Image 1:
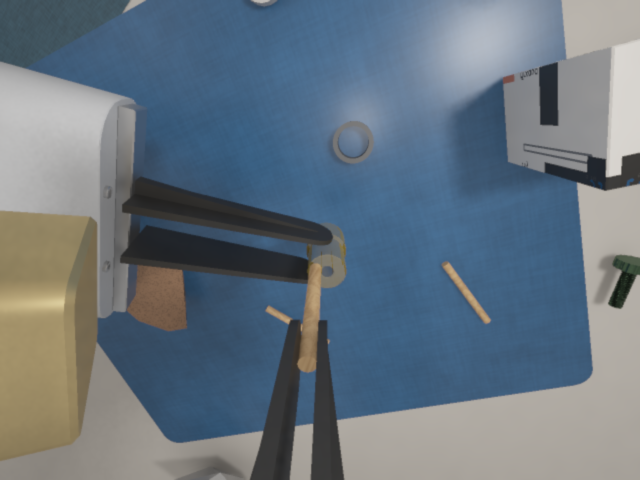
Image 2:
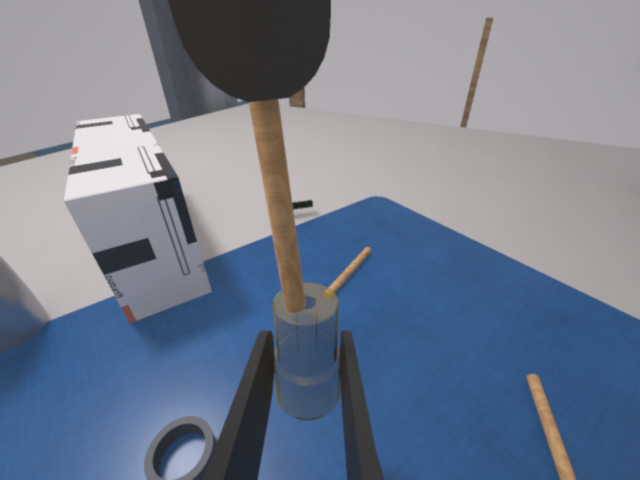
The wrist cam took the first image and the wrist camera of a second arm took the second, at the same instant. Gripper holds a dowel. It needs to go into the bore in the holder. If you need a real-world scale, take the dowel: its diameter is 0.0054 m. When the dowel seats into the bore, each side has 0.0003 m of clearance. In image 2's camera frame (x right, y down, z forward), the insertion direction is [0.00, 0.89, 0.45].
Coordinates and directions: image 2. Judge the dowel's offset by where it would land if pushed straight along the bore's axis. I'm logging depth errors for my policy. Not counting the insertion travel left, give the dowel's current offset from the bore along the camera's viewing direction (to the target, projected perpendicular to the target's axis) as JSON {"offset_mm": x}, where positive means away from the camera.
{"offset_mm": -6.2}

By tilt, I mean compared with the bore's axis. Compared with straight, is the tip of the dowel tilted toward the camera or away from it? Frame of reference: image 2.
The tip is tilted 2.3° away from the camera.
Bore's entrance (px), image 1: (327, 272)
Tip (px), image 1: (315, 268)
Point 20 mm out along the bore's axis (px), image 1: (328, 296)
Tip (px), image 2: (295, 305)
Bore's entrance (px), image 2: (306, 301)
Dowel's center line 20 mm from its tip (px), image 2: (285, 238)
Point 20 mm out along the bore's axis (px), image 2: (304, 237)
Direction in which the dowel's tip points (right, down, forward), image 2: [0.08, 0.87, 0.49]
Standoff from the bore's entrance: 3.7 mm
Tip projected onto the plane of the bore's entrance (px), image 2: (295, 316)
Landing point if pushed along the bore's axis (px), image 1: (315, 264)

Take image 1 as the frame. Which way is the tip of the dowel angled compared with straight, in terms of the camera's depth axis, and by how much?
Away from the camera, 5.1°

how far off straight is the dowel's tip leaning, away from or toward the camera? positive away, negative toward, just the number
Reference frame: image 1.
+5.1°
